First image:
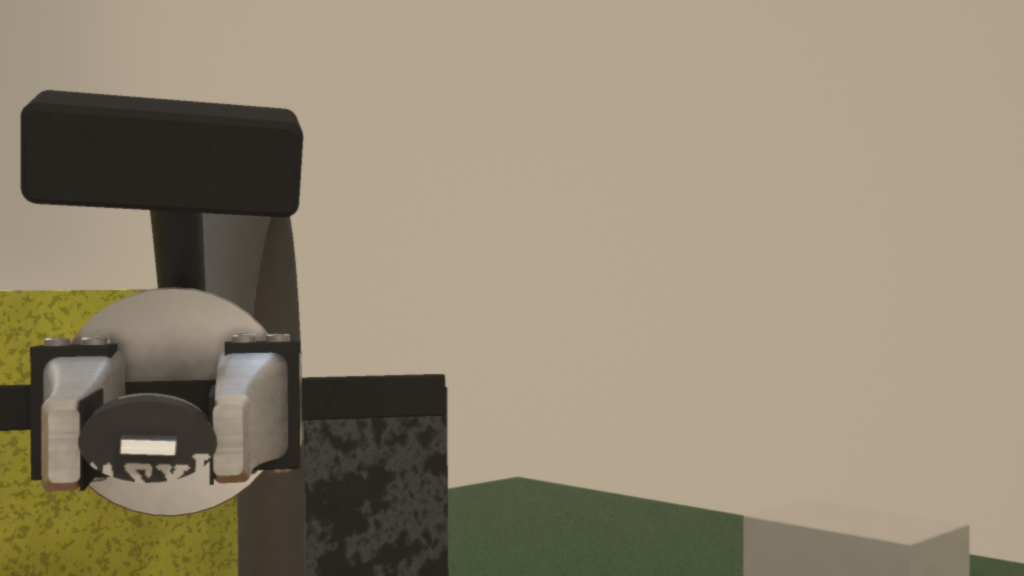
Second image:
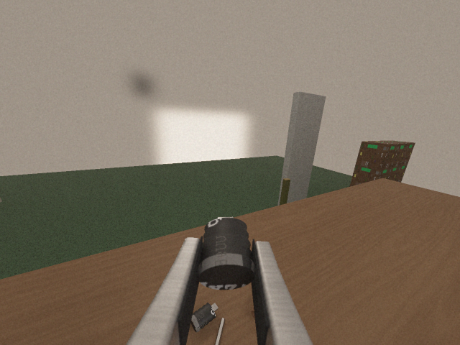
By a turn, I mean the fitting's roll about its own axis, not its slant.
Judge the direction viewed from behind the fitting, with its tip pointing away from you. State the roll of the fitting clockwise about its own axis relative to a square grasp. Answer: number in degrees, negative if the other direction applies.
-5
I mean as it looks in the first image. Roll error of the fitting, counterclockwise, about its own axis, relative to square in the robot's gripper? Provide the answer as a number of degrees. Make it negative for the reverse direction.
-5
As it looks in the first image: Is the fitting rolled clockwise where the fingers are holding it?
Yes
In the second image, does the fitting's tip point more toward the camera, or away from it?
Away
